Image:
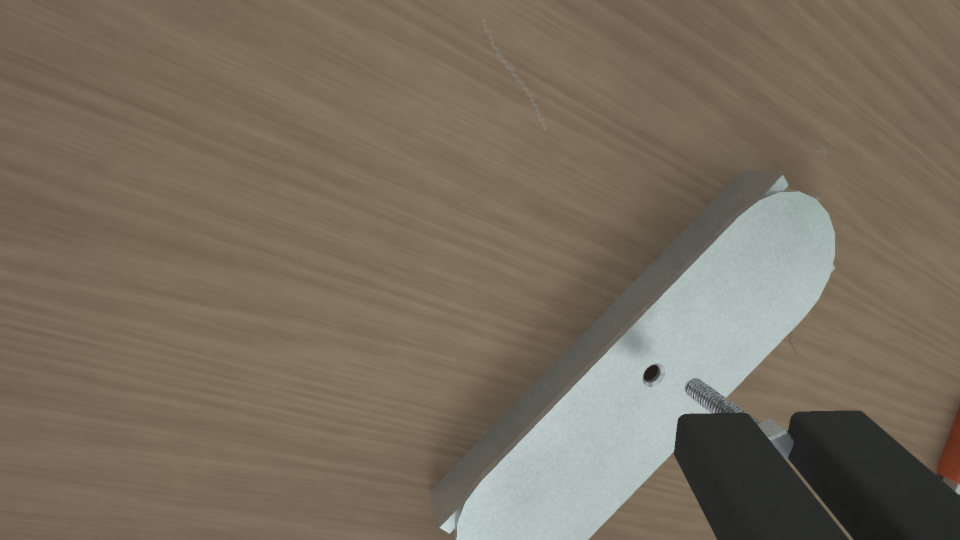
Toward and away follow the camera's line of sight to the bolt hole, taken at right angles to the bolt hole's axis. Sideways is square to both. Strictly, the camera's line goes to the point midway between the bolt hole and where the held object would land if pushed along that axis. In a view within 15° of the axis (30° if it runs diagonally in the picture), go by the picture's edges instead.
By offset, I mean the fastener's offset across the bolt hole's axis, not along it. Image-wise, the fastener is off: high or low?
High

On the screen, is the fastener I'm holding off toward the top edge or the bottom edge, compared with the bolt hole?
top

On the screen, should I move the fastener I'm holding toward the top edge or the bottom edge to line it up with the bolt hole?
bottom

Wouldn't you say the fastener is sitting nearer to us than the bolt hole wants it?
No

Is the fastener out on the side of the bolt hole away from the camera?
Yes

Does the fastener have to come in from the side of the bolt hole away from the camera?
Yes
